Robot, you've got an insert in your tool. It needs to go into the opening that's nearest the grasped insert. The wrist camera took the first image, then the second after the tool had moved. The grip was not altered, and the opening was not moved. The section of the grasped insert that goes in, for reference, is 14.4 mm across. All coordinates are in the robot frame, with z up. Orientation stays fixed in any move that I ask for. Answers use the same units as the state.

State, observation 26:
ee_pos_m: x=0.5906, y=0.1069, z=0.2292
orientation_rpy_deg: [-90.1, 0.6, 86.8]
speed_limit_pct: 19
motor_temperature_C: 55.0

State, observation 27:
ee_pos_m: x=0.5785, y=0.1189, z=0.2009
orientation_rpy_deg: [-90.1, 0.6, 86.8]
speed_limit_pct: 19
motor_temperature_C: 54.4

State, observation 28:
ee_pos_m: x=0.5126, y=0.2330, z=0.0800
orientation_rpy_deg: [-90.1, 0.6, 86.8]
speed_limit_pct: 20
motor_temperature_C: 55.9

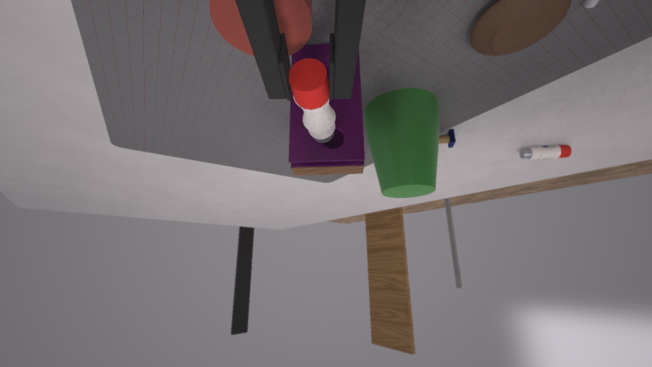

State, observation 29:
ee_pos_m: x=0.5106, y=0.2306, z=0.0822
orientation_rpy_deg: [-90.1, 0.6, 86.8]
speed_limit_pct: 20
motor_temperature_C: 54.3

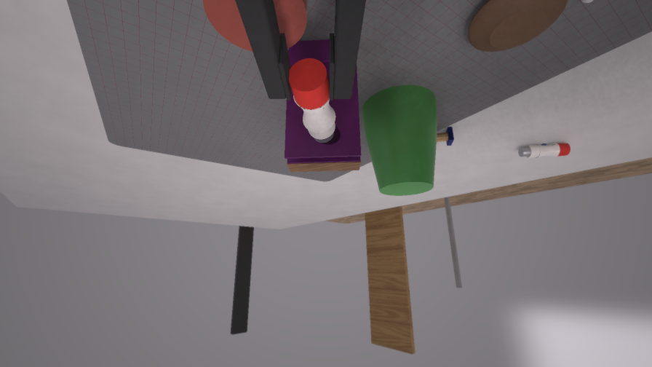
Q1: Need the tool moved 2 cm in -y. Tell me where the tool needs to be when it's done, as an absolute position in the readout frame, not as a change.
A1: x=0.5106, y=0.2106, z=0.0822
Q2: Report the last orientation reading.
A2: [-90.1, 0.6, 86.8]
